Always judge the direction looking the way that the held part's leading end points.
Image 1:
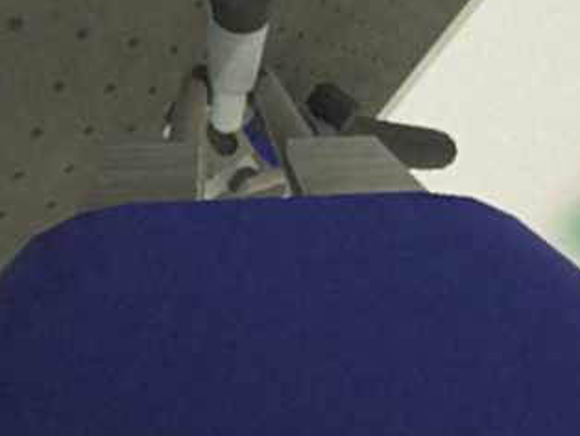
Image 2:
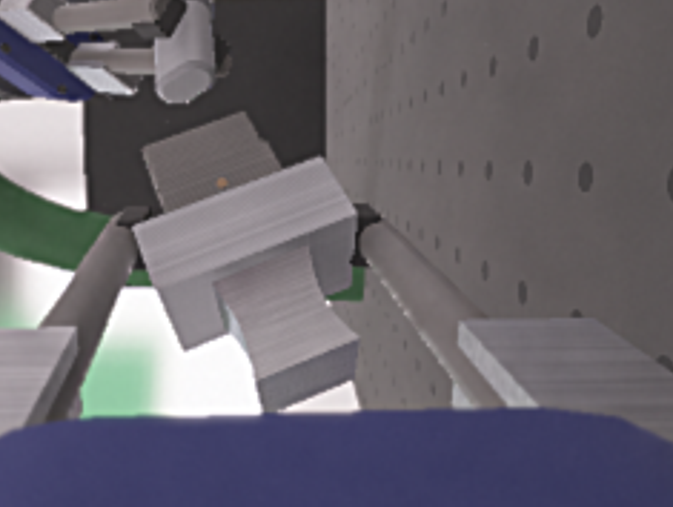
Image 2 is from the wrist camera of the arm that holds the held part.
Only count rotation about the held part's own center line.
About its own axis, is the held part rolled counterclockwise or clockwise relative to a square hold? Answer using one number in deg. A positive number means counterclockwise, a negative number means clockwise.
7
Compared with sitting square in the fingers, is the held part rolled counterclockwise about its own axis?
yes
